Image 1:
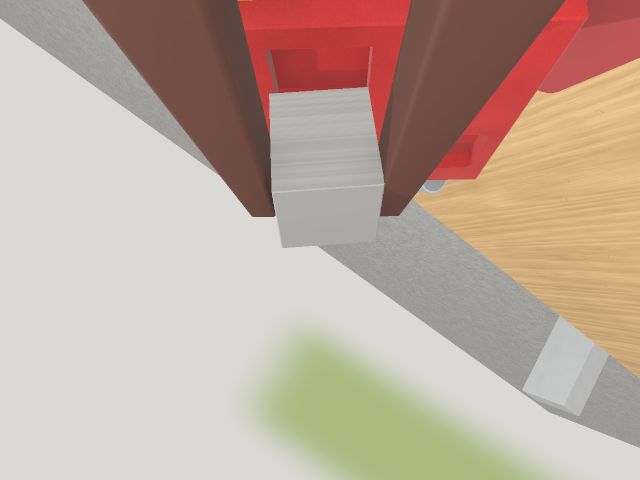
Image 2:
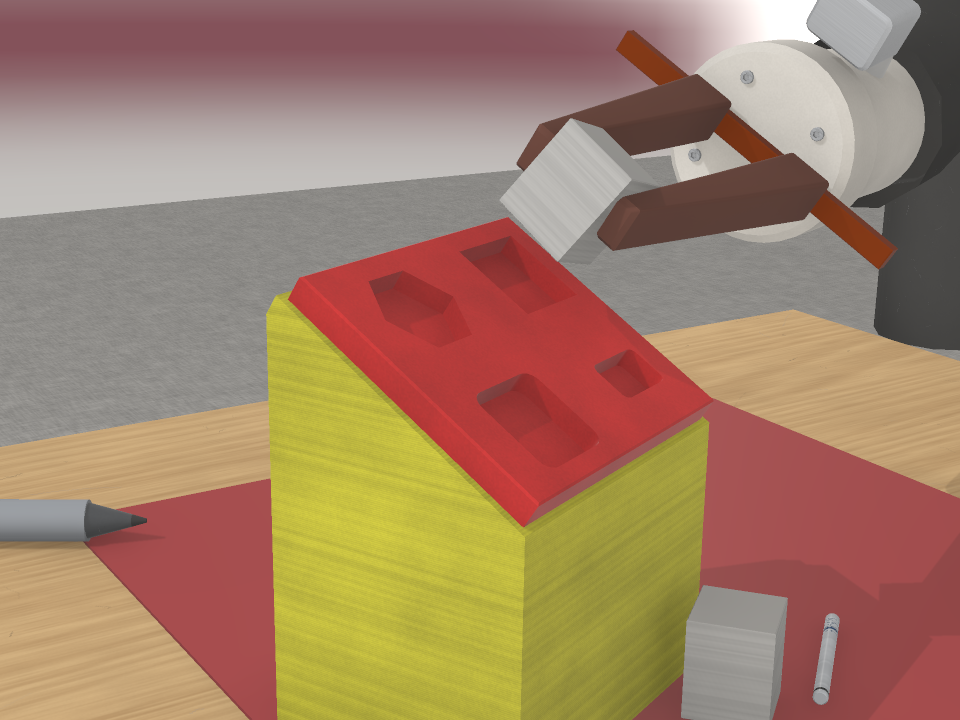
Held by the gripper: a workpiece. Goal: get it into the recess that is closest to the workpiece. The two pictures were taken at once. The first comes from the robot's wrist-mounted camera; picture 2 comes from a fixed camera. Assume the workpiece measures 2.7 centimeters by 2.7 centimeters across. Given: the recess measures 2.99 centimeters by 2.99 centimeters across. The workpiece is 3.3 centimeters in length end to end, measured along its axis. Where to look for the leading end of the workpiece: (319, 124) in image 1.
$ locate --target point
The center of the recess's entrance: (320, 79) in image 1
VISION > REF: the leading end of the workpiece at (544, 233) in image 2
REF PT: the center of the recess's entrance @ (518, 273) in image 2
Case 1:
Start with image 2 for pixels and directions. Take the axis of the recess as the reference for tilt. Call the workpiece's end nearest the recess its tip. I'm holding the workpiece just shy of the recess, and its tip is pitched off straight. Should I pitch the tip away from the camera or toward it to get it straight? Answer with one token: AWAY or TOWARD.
AWAY
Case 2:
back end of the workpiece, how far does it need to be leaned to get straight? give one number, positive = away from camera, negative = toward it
-12.5°
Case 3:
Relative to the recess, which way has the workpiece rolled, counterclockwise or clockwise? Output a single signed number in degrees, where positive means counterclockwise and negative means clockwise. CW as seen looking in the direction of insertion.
-1.5
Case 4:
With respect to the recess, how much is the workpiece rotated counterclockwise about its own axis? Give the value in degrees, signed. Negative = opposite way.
-1.5
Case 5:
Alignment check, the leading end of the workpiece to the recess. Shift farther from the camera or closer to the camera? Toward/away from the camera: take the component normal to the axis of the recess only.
closer
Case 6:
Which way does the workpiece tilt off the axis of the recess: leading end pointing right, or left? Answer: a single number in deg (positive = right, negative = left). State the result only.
-9.4
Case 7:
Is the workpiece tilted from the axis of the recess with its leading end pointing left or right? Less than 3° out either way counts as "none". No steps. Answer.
left
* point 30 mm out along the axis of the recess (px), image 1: (320, 170)
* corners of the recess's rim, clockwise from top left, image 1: (265, 50), (372, 47), (367, 104), (278, 106)
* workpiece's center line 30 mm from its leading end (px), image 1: (327, 208)
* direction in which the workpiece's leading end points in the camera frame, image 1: [-0.07, -0.86, 0.51]
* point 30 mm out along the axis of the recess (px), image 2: (565, 199)
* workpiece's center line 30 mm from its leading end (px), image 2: (609, 161)
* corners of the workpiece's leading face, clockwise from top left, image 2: (498, 200), (533, 206), (589, 265), (557, 262)
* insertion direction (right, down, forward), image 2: [-0.46, 0.72, 0.52]
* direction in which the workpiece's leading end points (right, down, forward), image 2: [-0.64, 0.70, 0.32]
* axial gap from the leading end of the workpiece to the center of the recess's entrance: 16.0 mm
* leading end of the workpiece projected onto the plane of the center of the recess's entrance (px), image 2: (520, 272)
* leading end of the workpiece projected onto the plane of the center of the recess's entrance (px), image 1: (319, 77)
